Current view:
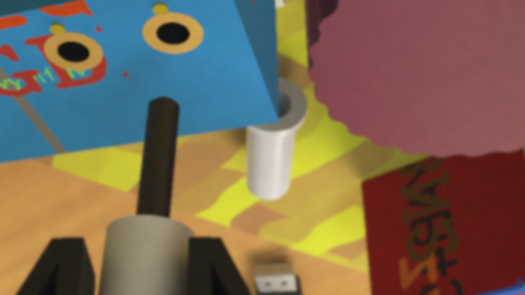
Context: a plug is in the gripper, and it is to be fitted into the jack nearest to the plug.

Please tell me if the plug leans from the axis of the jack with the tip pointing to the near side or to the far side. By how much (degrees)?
3° to the near side
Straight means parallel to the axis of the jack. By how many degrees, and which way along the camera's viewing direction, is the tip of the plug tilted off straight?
3° toward the camera
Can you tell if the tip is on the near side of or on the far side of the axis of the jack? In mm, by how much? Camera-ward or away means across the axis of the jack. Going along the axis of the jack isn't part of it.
0 mm
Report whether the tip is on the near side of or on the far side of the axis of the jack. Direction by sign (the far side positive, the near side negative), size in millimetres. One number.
0
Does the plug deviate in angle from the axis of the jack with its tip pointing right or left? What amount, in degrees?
2° right
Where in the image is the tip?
[164, 102]
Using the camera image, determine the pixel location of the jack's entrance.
[173, 33]
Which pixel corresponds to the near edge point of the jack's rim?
[173, 21]
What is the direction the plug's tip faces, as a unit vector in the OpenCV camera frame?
[0.07, -0.87, 0.48]
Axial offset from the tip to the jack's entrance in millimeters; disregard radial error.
12 mm
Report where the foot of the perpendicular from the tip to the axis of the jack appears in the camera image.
[168, 103]
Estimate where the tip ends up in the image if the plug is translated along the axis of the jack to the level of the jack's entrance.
[169, 32]
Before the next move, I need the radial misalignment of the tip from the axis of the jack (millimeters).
1
